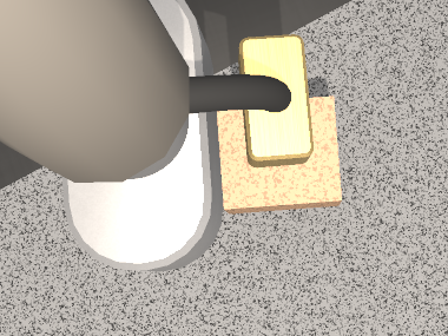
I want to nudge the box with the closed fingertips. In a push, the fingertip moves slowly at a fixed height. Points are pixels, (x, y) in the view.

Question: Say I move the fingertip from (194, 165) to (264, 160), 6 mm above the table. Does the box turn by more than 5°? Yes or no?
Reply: No
